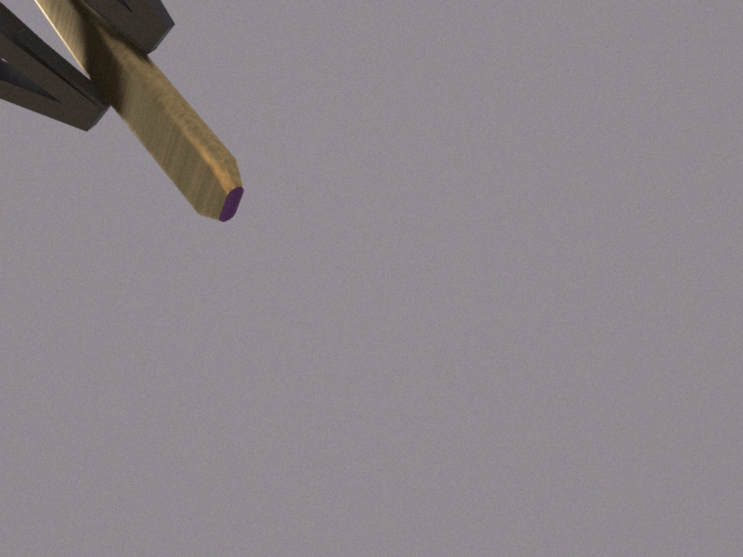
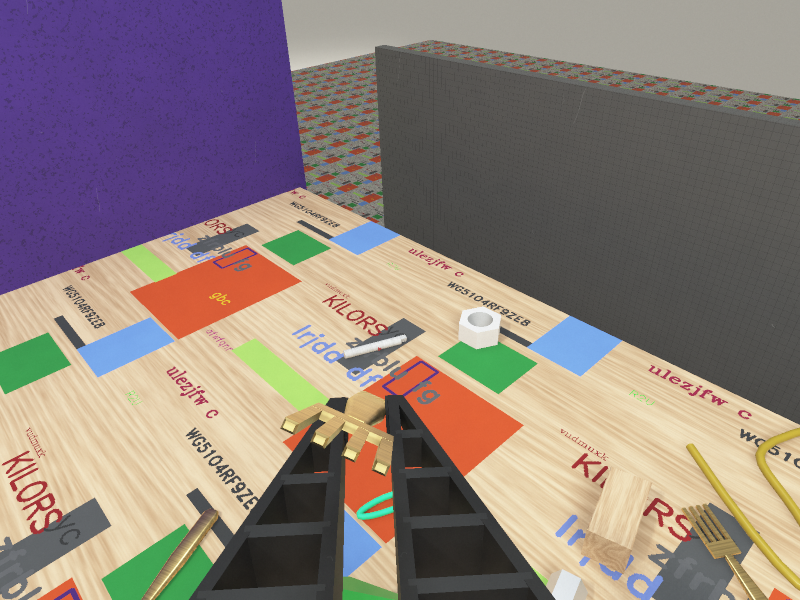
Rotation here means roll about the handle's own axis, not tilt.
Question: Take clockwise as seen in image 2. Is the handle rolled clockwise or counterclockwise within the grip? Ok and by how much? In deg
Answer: Clockwise, 26°
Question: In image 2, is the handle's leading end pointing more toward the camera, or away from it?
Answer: Away
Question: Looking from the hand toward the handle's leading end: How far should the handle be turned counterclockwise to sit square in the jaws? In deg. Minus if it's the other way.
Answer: +26
